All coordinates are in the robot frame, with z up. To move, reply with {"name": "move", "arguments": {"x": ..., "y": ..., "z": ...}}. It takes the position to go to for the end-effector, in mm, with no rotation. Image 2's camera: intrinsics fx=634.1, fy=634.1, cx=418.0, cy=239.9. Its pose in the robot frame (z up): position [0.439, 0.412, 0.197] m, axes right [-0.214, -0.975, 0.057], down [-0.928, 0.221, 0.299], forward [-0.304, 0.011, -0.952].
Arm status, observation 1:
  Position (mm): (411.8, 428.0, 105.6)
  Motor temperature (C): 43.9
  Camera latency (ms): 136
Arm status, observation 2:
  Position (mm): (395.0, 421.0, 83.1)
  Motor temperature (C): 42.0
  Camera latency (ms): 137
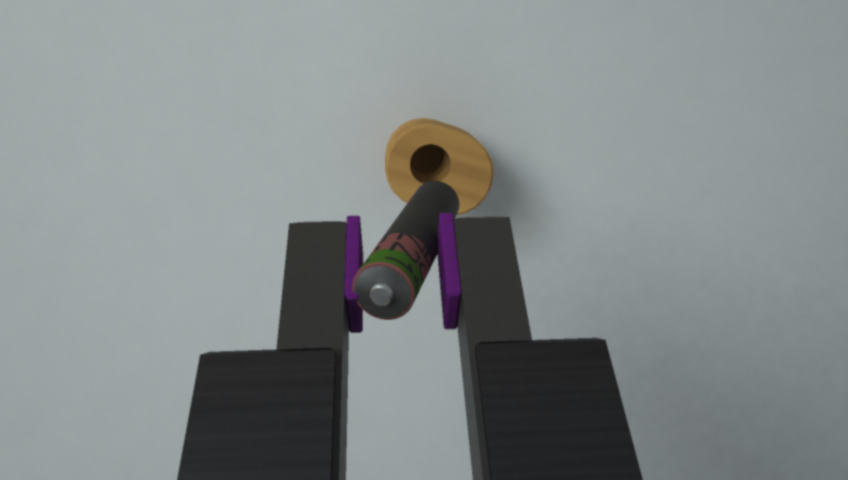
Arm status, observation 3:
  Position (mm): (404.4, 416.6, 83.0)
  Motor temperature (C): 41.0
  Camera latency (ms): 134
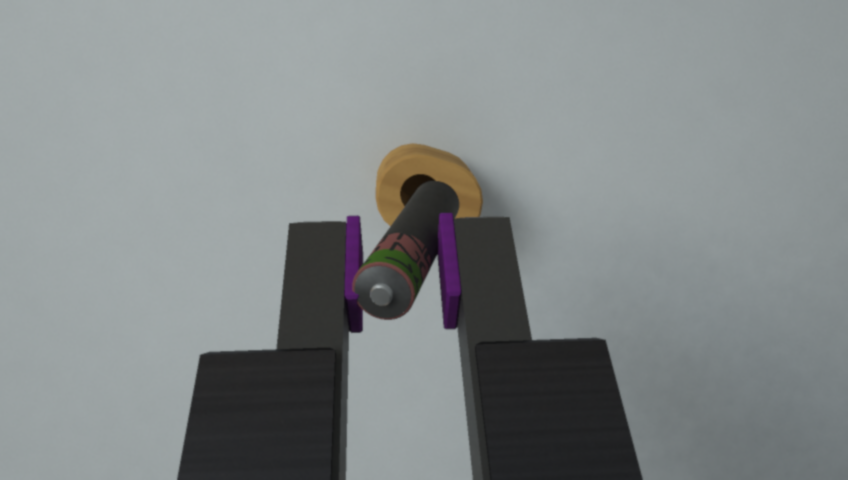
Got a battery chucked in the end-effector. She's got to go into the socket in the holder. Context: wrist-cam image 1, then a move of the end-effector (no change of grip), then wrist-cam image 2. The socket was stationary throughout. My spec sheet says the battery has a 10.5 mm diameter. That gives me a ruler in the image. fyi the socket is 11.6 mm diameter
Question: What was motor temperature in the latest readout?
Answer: 41.0 C
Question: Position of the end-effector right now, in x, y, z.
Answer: (404.4, 416.6, 83.0)
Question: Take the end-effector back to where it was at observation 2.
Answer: {"name": "move", "arguments": {"x": 395.0, "y": 421.0, "z": 83.1}}
